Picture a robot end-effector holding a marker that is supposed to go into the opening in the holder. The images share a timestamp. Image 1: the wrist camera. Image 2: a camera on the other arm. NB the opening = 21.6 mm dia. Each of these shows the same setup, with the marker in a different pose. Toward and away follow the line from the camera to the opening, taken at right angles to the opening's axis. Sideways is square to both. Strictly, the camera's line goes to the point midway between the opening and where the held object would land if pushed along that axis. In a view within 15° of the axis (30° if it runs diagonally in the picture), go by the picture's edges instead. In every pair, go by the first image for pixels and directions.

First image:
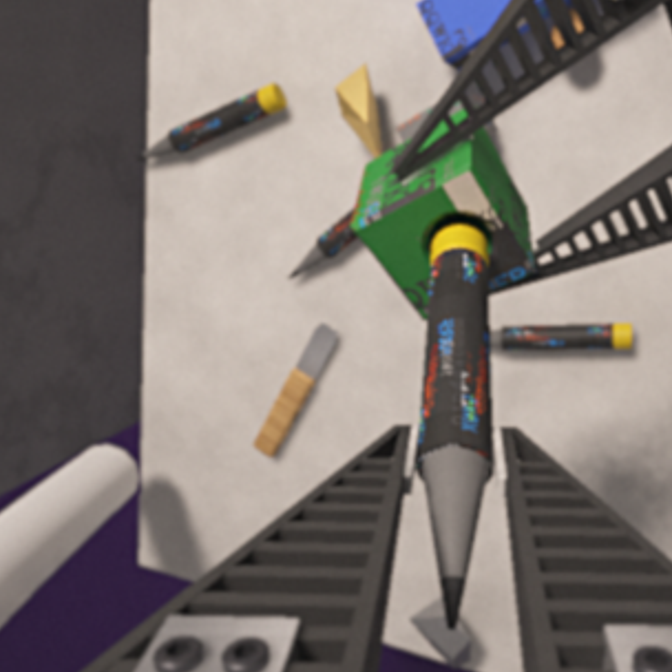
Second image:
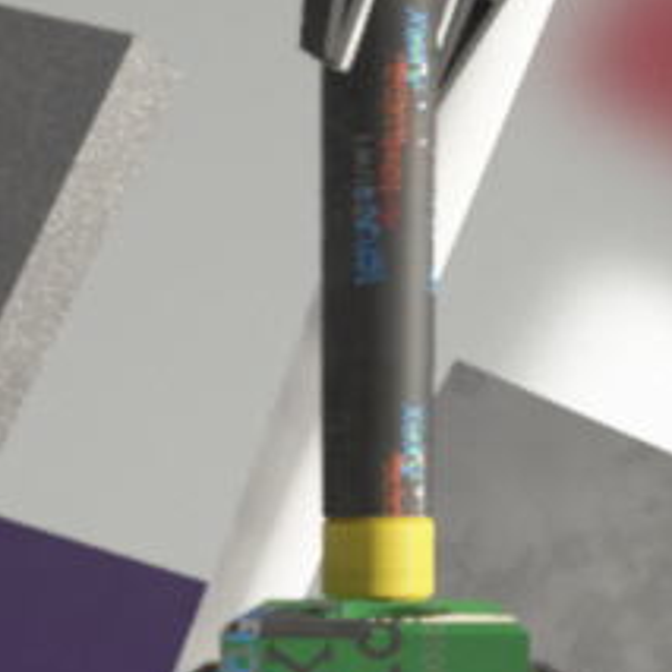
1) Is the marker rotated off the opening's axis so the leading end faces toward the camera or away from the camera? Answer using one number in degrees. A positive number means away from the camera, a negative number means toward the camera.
0
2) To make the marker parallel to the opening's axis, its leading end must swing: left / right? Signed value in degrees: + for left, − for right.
0
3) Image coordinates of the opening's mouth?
[460, 244]

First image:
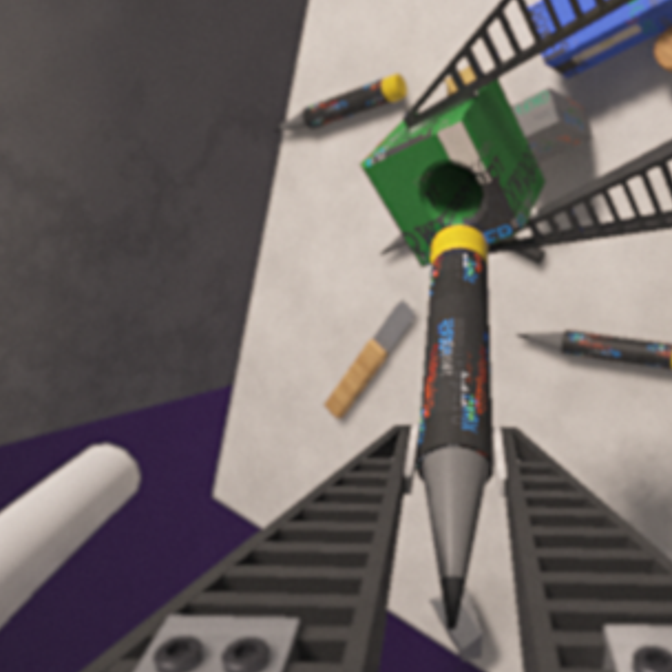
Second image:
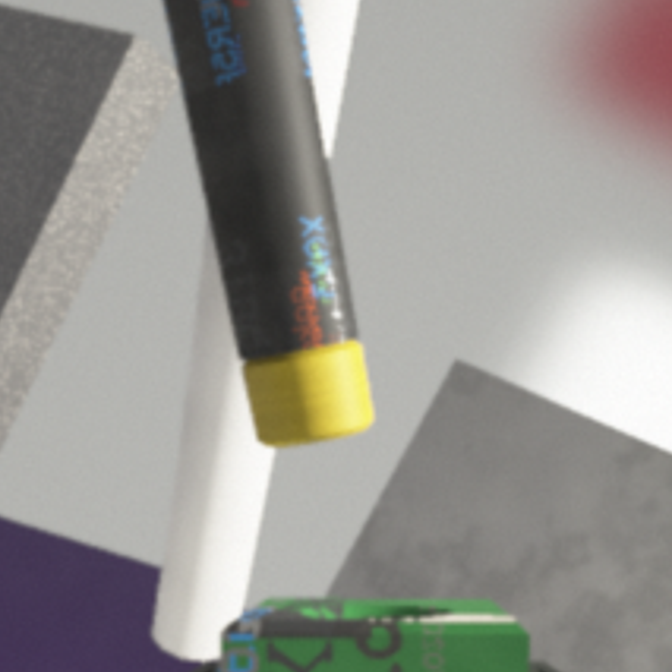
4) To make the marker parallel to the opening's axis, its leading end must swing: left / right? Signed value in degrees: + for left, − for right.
-15
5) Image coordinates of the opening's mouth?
[452, 194]

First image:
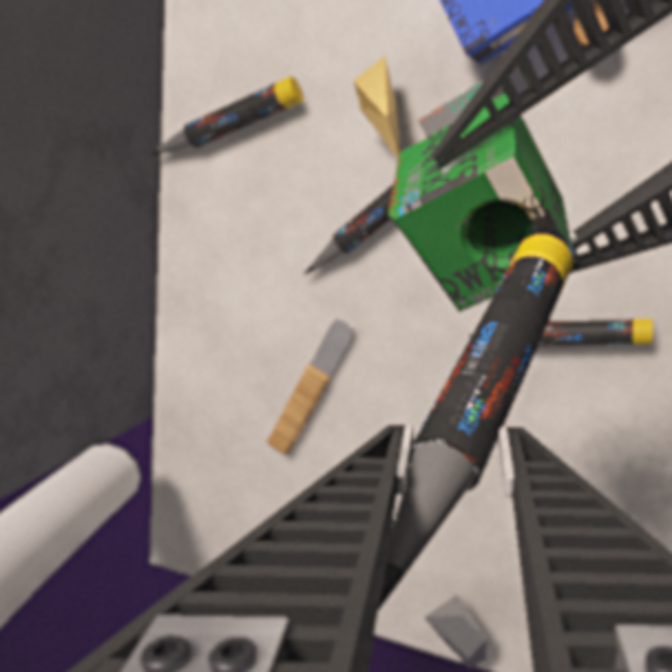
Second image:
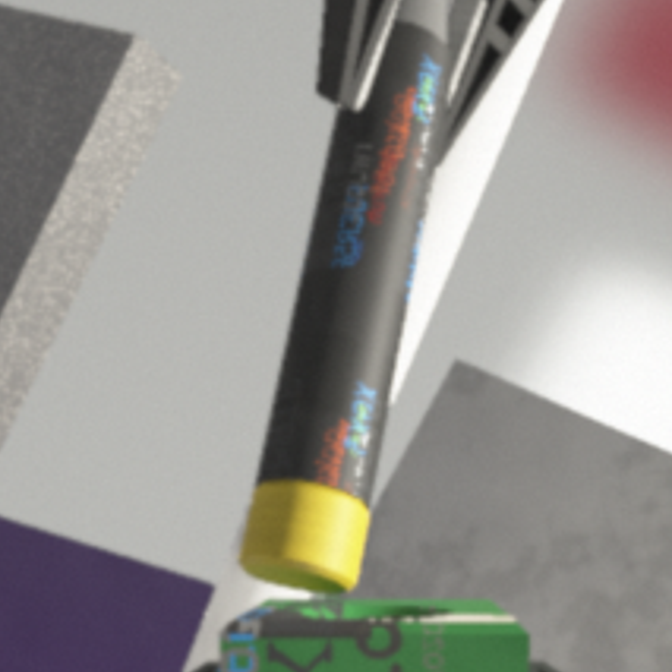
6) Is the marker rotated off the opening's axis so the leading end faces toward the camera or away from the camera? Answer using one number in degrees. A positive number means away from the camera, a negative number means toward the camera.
3
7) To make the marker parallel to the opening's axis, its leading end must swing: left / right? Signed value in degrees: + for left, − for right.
19
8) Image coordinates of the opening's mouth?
[500, 233]

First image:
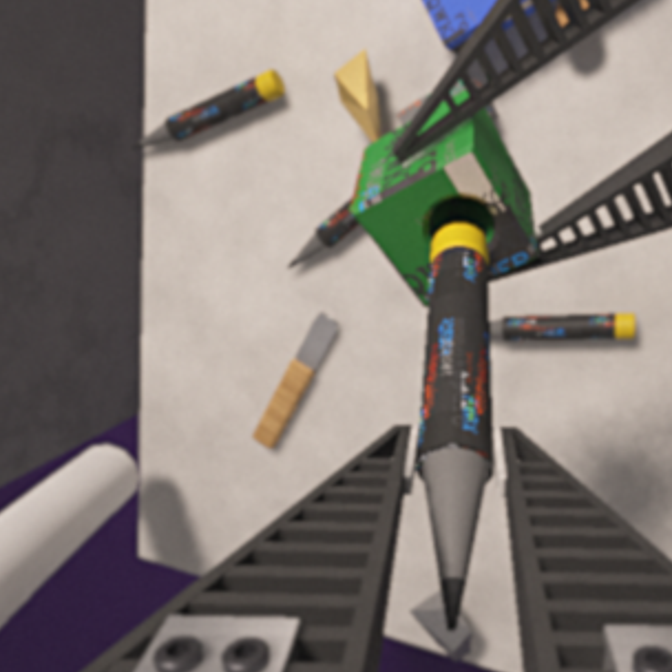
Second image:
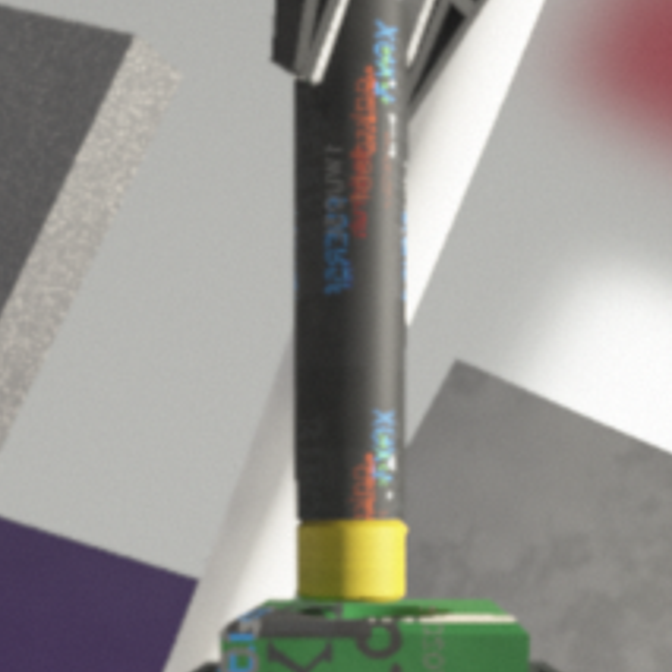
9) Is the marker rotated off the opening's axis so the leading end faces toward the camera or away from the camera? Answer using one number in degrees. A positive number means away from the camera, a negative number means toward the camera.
0
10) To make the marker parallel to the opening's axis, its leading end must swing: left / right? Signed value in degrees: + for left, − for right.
0
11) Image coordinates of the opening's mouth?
[461, 229]
